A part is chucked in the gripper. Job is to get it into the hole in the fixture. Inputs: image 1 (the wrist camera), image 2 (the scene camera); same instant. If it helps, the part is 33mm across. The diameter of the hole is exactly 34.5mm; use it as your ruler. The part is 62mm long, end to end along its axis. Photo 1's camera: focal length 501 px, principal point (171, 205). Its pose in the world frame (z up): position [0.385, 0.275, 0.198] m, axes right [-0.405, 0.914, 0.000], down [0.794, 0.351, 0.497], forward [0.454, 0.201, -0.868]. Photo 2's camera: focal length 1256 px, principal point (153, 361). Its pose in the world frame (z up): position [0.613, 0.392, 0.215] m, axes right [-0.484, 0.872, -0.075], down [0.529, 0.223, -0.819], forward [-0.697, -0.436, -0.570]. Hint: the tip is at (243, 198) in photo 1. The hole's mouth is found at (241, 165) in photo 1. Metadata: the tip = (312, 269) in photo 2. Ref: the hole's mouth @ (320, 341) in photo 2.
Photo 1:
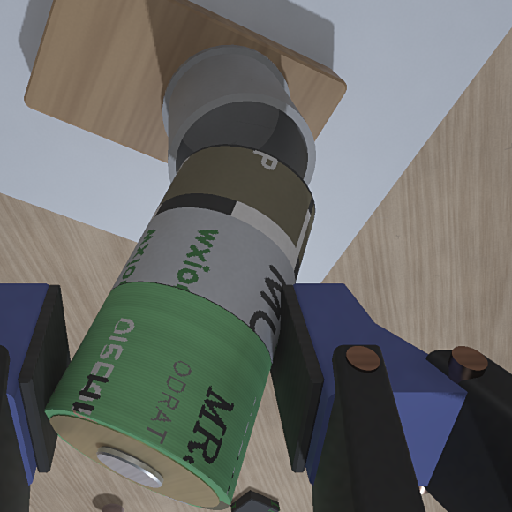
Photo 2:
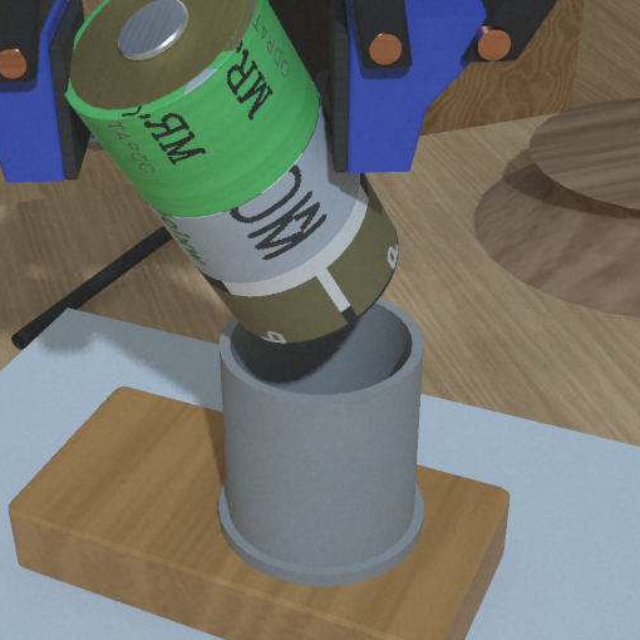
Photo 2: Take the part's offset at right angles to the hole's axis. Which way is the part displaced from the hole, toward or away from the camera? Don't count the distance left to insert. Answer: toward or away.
toward
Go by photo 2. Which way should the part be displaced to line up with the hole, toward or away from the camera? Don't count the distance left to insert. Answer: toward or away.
away
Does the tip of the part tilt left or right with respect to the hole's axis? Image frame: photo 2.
right
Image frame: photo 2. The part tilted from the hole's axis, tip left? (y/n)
no
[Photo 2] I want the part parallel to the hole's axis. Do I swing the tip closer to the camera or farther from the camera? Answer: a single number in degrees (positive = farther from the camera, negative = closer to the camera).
-20
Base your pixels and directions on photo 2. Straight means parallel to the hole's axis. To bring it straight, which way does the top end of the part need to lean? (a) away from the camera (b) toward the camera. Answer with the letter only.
a
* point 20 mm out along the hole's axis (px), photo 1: (252, 202)
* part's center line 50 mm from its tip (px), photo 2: (188, 82)
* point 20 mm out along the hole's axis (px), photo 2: (320, 249)
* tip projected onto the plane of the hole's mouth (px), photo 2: (313, 343)
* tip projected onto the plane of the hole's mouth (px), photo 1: (236, 168)
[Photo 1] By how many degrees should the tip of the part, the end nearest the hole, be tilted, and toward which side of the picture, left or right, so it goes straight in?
27° to the left
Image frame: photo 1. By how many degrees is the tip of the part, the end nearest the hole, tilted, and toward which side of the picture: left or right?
27° to the right
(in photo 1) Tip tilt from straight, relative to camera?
12° toward the camera.
